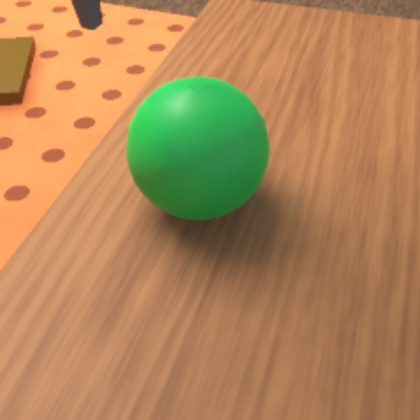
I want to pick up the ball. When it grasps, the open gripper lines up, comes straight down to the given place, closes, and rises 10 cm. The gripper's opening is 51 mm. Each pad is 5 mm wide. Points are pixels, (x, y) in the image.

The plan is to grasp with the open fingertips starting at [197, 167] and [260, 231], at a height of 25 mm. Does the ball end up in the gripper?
No.
